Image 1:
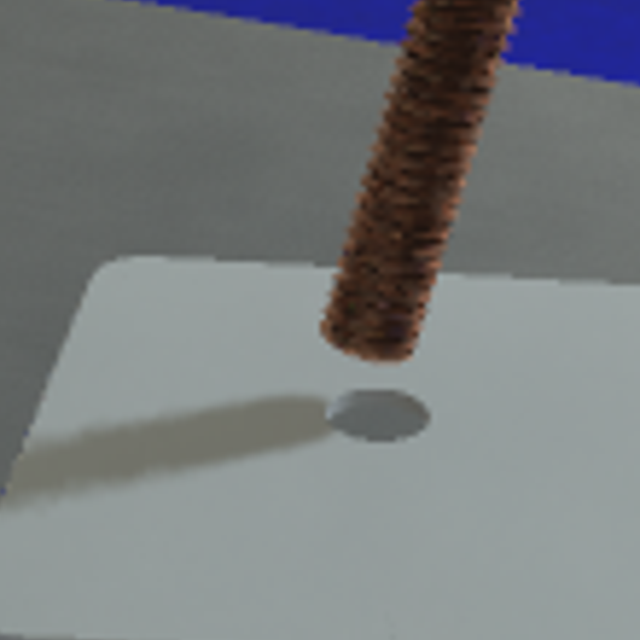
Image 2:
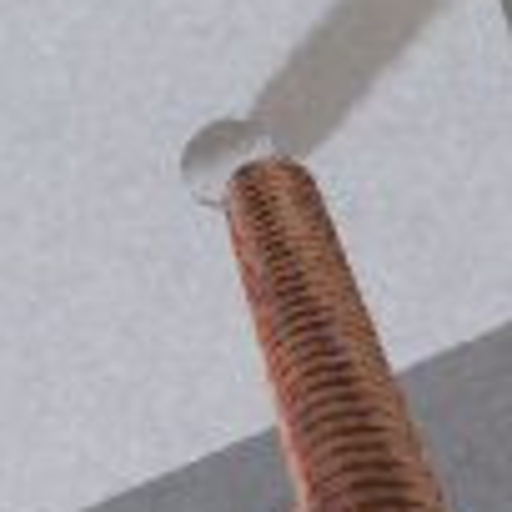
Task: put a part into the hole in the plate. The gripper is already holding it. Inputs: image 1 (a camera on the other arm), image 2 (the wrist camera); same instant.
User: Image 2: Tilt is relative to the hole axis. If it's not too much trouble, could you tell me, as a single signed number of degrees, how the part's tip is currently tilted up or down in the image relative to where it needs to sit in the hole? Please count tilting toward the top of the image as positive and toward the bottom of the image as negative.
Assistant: +11°
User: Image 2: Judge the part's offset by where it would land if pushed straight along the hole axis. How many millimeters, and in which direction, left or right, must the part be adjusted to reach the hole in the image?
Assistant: 3.3 mm, left
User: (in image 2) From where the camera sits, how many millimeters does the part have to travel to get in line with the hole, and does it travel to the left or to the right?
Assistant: 3.3 mm, to the left
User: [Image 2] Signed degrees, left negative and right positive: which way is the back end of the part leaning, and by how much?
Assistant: -9°
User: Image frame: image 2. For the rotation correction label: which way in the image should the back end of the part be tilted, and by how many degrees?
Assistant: Right, 9°
